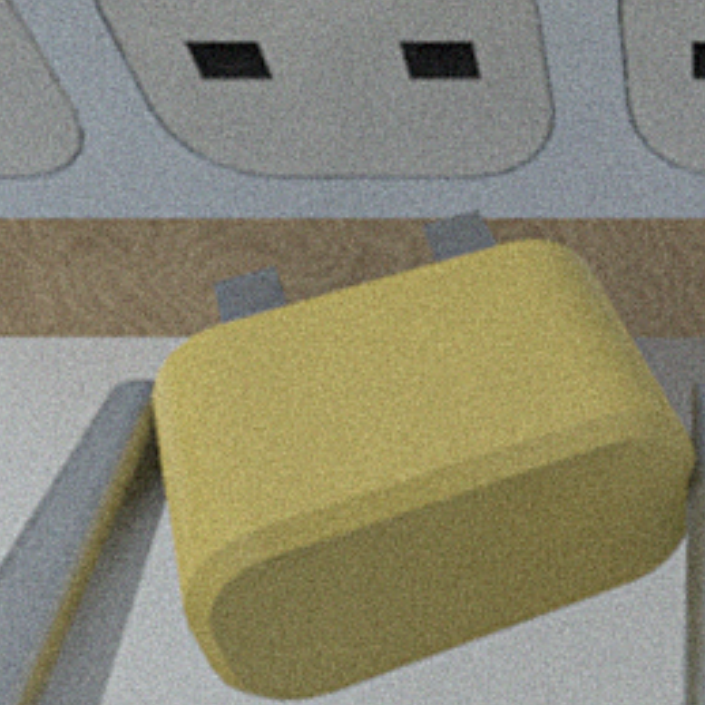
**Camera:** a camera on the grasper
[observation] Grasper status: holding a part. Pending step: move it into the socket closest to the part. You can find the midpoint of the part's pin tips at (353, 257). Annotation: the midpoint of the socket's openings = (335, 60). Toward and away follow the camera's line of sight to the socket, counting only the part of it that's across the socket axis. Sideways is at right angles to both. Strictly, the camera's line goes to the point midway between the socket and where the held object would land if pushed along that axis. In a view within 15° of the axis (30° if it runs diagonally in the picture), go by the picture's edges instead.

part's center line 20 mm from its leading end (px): (393, 368)
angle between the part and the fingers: 25 deg
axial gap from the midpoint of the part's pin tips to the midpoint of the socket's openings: 14 mm

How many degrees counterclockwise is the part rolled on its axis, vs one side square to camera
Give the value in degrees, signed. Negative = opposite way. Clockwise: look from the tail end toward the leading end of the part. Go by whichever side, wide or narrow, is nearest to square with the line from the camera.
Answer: -2

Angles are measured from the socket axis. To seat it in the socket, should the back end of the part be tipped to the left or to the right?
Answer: left

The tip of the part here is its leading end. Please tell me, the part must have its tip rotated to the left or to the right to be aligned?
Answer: To the right.

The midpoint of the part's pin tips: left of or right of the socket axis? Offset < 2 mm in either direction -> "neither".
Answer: right

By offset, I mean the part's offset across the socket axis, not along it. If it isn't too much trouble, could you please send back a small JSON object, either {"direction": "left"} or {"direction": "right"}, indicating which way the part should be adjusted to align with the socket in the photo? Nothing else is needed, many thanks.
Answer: {"direction": "left"}

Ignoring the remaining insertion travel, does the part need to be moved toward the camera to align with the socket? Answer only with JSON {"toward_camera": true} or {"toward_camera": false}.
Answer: {"toward_camera": true}

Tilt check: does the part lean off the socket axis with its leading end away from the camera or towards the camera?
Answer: away
